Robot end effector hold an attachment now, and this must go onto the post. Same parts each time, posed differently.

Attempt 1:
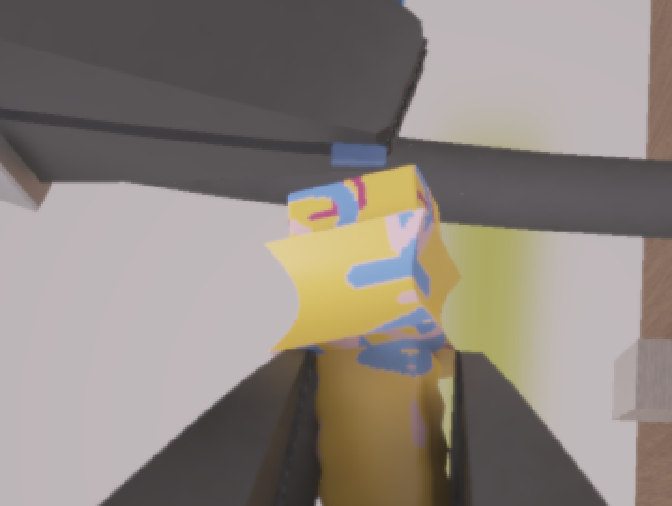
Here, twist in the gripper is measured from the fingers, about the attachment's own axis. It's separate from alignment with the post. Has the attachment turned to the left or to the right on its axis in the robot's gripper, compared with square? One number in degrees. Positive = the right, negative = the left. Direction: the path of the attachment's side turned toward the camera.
-15
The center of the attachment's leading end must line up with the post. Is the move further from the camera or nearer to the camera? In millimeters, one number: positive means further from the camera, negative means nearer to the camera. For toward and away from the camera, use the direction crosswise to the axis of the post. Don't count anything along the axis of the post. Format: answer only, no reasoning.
-1.1

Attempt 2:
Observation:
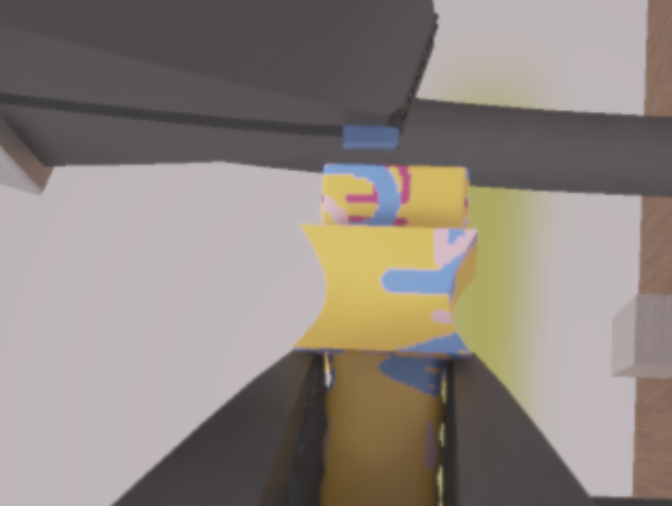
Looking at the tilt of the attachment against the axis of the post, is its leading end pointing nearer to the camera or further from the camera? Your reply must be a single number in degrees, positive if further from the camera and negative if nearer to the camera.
-8
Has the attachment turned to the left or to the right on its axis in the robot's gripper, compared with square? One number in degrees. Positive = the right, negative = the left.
-3
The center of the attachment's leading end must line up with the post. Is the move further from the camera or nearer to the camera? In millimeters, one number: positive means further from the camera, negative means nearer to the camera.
2.0

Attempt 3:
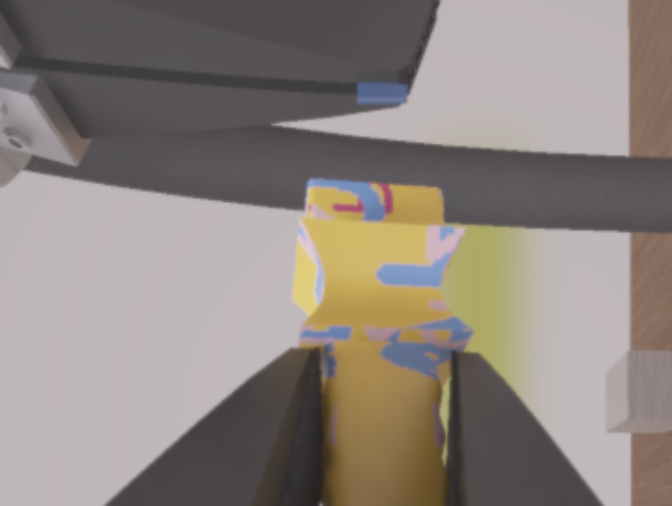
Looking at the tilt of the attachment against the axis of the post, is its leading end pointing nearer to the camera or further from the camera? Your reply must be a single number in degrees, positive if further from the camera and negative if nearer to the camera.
3
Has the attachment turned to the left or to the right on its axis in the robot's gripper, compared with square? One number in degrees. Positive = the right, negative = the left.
11
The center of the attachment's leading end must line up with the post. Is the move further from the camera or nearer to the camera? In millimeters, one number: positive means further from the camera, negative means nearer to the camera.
2.0

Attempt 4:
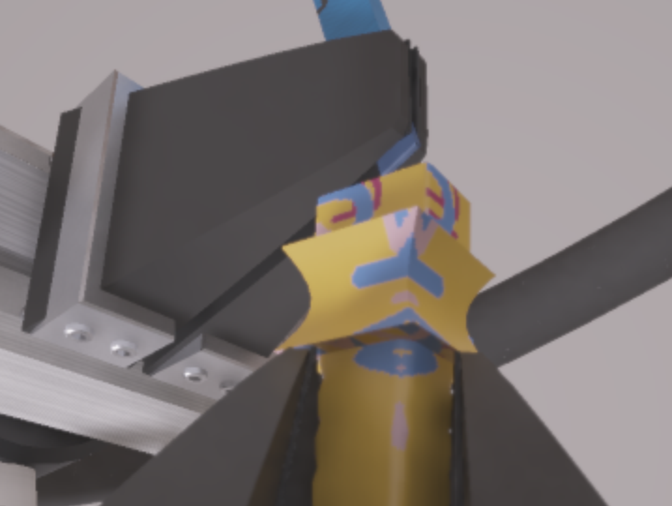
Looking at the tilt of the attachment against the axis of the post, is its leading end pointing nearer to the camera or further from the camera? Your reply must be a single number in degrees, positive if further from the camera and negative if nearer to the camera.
-14
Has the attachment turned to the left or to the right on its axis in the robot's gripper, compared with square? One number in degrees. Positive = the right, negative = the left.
-32
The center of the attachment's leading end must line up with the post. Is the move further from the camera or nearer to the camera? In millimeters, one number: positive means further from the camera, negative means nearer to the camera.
4.4

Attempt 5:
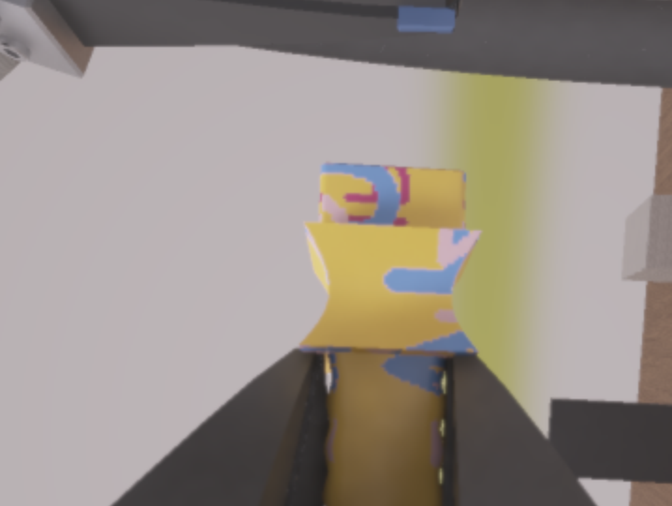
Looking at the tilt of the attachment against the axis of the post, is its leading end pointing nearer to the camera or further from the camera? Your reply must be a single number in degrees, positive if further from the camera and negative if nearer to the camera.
0
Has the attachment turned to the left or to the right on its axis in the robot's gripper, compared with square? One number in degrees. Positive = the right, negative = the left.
4
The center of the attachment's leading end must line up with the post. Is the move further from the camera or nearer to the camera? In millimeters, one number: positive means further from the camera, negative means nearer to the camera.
-1.4

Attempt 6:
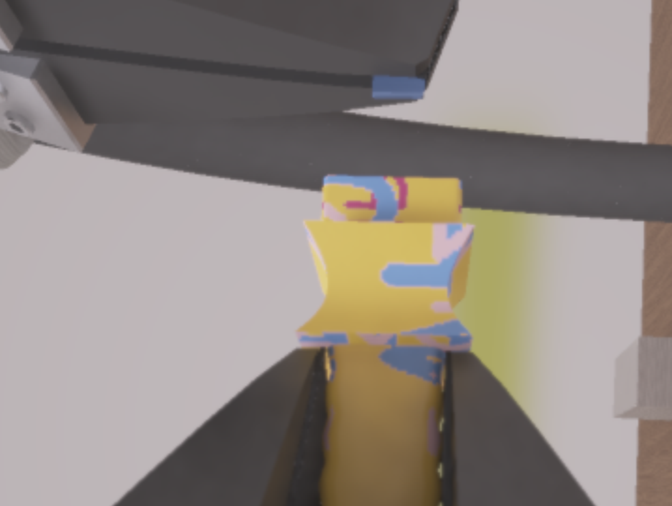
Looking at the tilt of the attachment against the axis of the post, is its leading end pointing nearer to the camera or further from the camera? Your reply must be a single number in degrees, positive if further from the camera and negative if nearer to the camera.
0
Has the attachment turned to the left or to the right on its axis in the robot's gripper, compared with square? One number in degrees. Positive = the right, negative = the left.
0
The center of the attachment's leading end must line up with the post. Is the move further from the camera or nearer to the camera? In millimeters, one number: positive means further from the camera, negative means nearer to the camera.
0.0

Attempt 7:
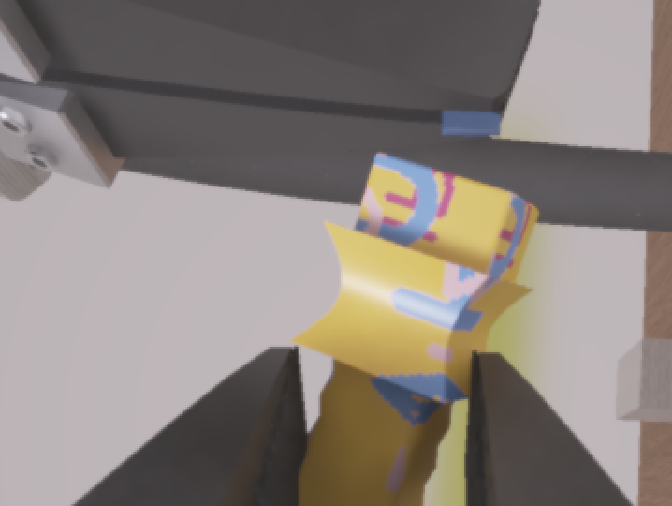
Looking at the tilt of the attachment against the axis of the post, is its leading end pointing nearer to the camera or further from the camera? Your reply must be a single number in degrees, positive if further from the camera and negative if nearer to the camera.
-27
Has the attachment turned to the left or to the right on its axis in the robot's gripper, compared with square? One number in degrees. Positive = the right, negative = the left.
-22
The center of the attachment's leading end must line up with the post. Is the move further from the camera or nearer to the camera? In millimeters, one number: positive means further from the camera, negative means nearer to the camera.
3.5

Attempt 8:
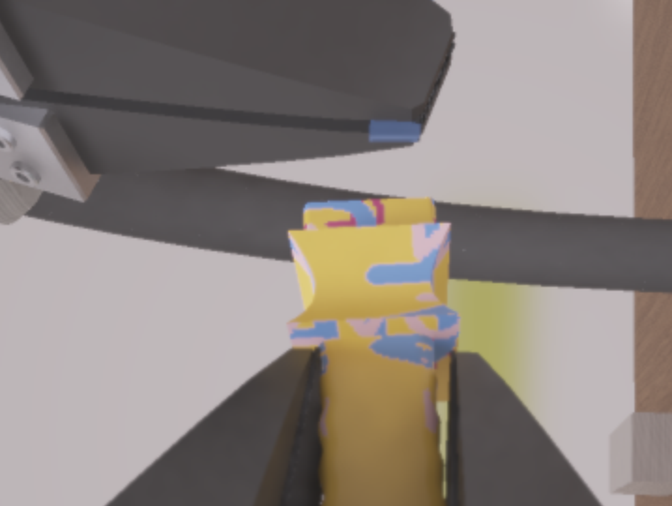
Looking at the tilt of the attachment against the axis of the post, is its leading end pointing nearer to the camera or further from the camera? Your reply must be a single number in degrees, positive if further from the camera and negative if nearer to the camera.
8
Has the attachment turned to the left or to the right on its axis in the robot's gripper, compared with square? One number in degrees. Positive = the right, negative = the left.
0
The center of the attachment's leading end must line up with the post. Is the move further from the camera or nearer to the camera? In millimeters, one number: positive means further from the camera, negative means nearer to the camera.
-3.1
